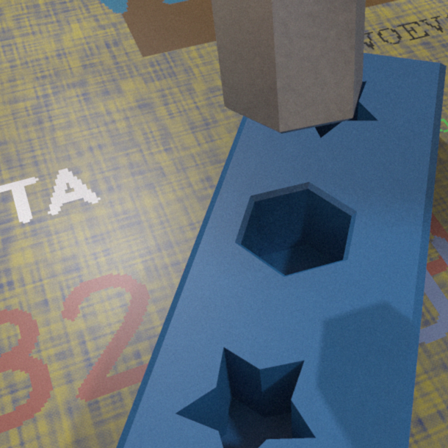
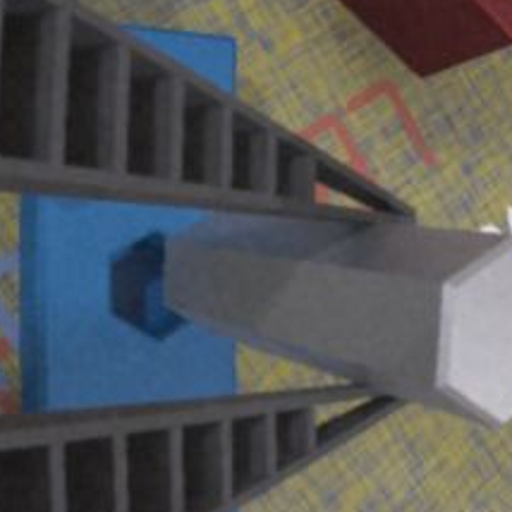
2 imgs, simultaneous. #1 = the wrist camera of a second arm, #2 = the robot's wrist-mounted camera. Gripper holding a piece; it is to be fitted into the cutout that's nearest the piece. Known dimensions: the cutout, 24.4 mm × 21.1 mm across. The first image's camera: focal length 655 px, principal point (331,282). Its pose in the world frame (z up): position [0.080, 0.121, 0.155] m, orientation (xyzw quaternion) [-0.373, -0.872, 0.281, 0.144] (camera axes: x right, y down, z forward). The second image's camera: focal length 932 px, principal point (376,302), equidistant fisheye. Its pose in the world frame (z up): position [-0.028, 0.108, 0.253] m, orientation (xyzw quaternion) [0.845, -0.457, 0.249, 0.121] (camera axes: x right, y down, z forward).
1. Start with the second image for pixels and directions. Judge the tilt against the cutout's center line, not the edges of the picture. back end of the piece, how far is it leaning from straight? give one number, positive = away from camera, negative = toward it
+2°
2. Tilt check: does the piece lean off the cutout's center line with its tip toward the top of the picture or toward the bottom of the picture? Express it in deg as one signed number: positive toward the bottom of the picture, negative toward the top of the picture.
-8
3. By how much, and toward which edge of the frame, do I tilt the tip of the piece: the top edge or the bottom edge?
8° toward the bottom edge
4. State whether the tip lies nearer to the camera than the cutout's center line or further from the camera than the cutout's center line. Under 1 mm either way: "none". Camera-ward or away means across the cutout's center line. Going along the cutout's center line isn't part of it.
none
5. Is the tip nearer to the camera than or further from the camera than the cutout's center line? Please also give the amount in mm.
0.2 mm further
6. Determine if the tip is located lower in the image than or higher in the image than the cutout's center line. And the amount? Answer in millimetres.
1.0 mm higher
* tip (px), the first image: (295,98)
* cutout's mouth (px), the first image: (297,226)
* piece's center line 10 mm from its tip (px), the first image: (293,40)
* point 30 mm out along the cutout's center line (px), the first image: (297,109)
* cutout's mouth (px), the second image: (157,284)
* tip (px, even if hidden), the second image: (211,271)
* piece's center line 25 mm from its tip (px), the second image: (274,285)
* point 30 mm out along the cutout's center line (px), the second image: (205,278)
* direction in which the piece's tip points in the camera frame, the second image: [-0.58, -0.12, 0.81]
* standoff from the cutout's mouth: 33.0 mm
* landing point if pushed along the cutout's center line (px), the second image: (157,279)
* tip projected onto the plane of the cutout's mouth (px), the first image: (296,230)
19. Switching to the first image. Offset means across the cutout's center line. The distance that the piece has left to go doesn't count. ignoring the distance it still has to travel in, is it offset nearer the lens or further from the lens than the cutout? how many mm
nearer the lens, 1.0 mm
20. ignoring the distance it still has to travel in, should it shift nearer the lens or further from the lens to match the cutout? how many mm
further from the lens, 1.0 mm
